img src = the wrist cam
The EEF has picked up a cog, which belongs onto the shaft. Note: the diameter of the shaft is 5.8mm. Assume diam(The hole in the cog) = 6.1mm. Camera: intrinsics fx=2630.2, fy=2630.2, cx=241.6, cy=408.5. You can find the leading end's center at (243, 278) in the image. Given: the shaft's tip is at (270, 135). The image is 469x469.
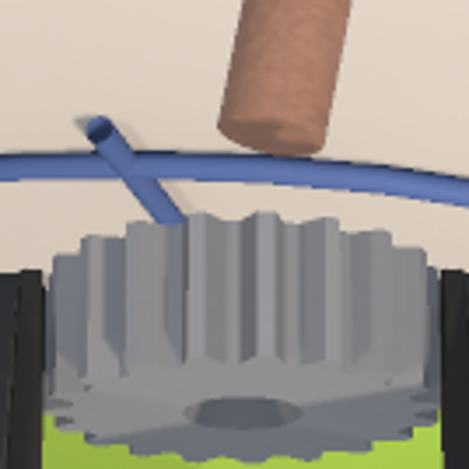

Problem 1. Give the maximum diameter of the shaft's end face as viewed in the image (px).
109 px
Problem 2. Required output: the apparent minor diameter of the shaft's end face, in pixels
37 px
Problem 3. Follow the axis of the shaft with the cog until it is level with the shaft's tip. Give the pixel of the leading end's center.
(275, 117)
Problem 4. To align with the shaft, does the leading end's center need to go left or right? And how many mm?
0.0 mm
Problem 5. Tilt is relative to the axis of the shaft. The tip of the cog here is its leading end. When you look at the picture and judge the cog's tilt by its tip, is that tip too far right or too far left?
The tip is too far left.
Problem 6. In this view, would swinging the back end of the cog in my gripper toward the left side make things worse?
No
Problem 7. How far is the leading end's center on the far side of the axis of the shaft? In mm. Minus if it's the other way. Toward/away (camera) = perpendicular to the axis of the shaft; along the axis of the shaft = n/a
-2.9
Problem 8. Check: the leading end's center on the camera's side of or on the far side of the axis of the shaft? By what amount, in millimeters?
Camera's side, 2.9 mm
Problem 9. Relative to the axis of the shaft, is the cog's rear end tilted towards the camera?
Yes
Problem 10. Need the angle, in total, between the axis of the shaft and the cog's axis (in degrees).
11°
